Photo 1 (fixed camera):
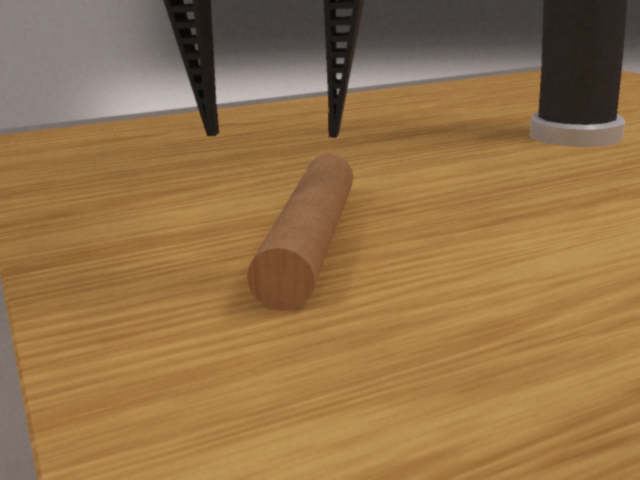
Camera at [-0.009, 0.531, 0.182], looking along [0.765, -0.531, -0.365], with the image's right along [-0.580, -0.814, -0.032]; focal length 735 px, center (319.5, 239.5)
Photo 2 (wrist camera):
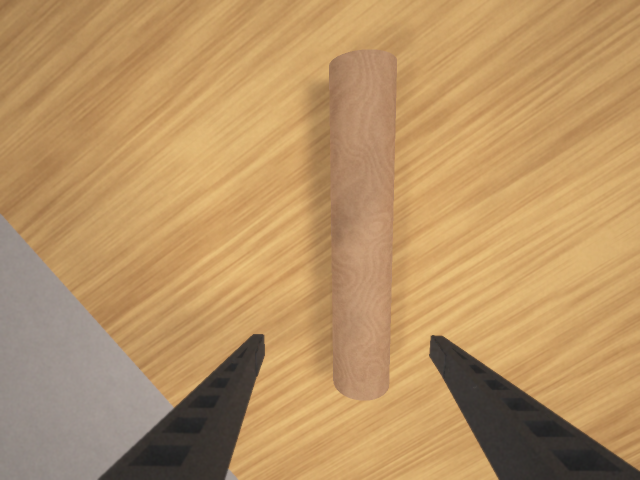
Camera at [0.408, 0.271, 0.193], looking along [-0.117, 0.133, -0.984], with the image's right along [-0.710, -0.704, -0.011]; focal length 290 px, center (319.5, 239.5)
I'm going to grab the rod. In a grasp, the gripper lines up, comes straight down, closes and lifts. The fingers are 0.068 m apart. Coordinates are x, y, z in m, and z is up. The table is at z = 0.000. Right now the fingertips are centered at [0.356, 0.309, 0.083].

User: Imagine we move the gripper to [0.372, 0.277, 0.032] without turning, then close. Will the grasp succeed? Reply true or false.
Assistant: false

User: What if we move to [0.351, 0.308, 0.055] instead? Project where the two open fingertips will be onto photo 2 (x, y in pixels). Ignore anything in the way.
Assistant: [283, 320] and [417, 321]

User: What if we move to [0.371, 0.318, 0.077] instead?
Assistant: [227, 329] and [386, 330]
